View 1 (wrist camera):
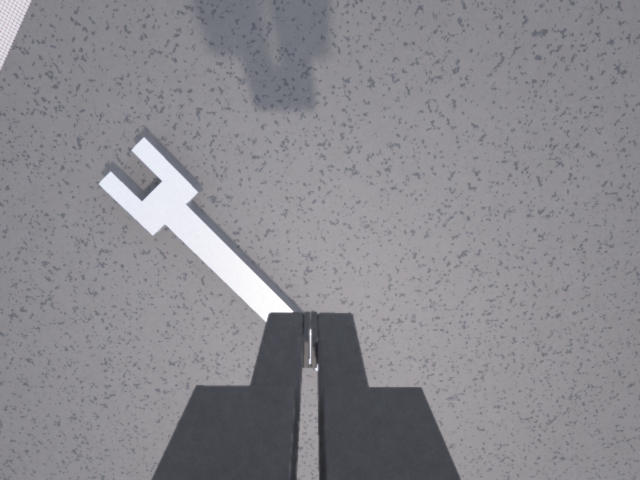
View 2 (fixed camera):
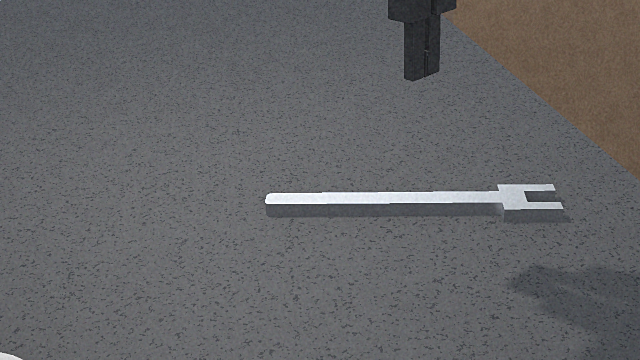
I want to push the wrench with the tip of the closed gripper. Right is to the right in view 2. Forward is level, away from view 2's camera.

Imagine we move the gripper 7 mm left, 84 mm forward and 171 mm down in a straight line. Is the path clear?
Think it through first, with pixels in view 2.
Path of the gripper's tip: (421, 75) to (403, 216)
Height above the table: 156 mm to -15 mm
After 159 mm, a finger hits the wrench at (400, 196).
Answer: No.
